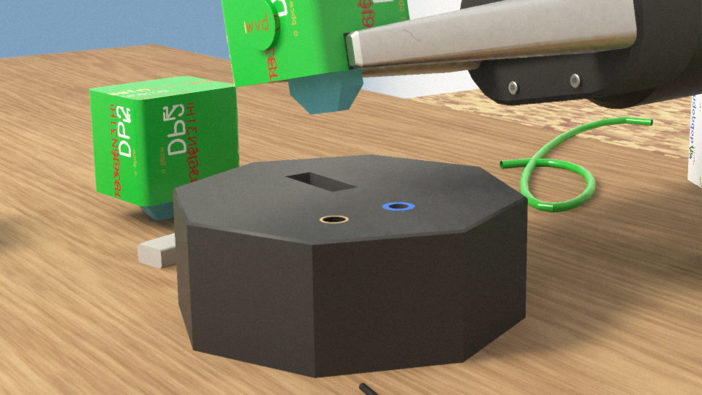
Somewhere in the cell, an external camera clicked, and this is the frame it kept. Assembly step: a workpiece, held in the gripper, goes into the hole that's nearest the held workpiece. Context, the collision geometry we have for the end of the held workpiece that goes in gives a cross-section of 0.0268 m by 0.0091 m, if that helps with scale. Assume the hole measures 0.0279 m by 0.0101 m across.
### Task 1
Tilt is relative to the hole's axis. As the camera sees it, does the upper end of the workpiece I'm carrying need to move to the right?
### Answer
Yes

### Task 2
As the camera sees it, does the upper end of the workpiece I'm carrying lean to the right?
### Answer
No

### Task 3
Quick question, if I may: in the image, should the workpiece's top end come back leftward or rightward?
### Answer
It should come back 7° rightward.

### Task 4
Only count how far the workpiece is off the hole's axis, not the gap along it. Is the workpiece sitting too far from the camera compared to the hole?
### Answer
No

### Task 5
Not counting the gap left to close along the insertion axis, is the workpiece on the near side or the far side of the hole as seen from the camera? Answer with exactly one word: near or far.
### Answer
near

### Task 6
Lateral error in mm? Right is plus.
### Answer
3 mm

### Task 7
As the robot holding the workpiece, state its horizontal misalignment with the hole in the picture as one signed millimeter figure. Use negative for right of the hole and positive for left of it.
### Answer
-3 mm

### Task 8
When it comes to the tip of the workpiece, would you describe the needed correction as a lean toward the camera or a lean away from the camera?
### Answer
Away
